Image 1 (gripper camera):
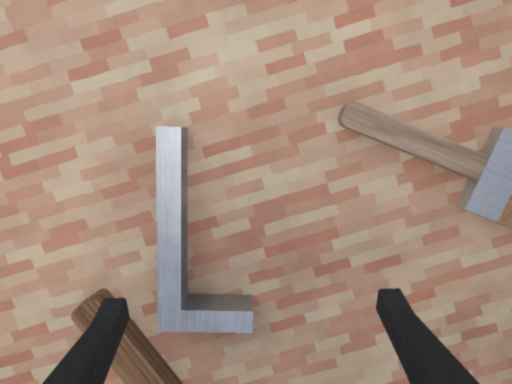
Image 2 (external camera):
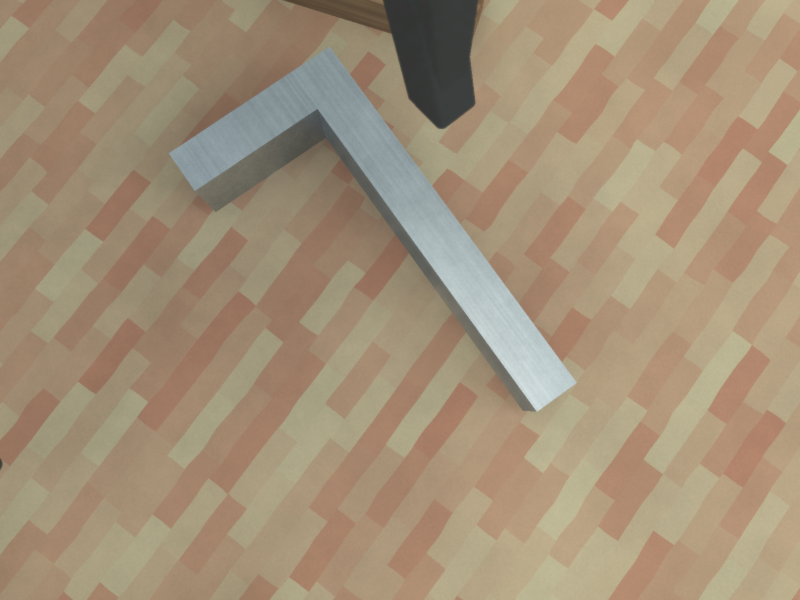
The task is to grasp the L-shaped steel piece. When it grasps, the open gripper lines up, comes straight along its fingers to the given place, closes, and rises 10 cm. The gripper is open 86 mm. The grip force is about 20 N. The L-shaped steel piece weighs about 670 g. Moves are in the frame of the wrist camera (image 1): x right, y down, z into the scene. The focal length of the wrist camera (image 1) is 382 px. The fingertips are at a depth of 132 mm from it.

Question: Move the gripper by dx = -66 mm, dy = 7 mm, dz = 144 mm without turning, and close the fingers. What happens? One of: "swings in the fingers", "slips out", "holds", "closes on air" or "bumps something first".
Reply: holds

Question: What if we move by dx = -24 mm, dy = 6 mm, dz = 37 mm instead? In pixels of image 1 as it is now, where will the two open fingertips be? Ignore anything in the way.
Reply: (101, 295) and (295, 288)

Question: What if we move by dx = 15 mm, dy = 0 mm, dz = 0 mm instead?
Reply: (170, 306) and (418, 297)
